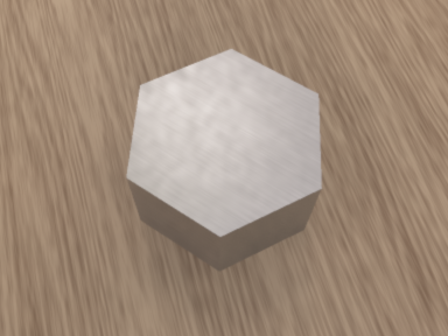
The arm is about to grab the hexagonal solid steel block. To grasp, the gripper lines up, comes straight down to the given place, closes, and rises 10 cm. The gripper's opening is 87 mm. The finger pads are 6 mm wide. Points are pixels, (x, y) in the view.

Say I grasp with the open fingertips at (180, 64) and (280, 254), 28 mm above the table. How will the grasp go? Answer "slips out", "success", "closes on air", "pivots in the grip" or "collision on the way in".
success
